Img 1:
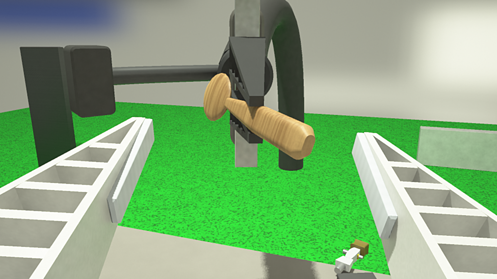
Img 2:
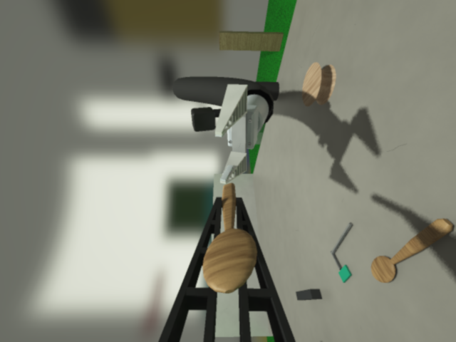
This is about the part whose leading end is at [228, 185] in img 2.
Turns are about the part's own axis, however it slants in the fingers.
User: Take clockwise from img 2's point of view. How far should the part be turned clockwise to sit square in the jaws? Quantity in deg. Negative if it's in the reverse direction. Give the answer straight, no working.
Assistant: 19.4

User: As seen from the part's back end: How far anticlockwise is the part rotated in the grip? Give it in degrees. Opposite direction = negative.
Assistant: 19.4

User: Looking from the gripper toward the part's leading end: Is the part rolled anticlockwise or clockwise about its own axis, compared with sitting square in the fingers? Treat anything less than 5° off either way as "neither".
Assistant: Anticlockwise
